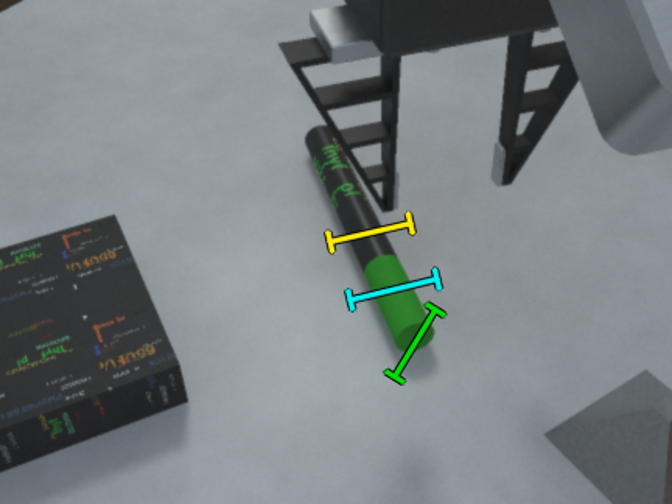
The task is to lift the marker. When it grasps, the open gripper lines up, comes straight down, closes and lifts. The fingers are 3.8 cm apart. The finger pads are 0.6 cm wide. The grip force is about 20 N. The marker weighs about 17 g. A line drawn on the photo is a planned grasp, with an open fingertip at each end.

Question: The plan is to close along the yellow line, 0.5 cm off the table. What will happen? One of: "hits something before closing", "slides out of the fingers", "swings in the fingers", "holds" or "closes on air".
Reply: holds
